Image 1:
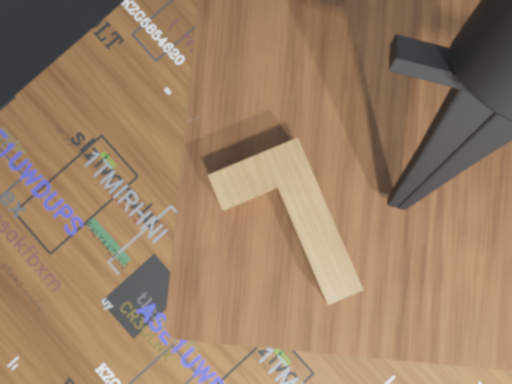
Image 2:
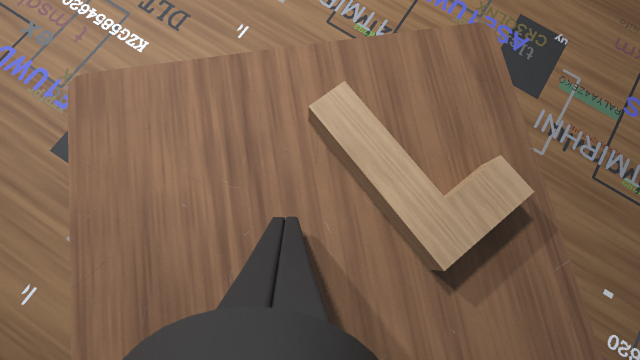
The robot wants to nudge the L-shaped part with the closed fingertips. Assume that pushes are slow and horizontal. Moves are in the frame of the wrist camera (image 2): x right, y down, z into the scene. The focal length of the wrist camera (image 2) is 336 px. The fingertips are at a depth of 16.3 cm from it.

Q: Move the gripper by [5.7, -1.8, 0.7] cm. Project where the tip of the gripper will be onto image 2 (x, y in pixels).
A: [399, 185]

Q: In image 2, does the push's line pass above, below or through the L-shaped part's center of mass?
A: Through it

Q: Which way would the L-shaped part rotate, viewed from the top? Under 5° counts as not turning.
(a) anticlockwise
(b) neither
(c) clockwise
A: b

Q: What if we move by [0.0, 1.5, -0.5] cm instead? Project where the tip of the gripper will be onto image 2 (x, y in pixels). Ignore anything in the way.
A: [284, 256]

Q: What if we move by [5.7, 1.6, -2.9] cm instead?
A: [421, 273]

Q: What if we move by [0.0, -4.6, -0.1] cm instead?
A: [285, 127]

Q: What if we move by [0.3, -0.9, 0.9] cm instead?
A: [293, 202]
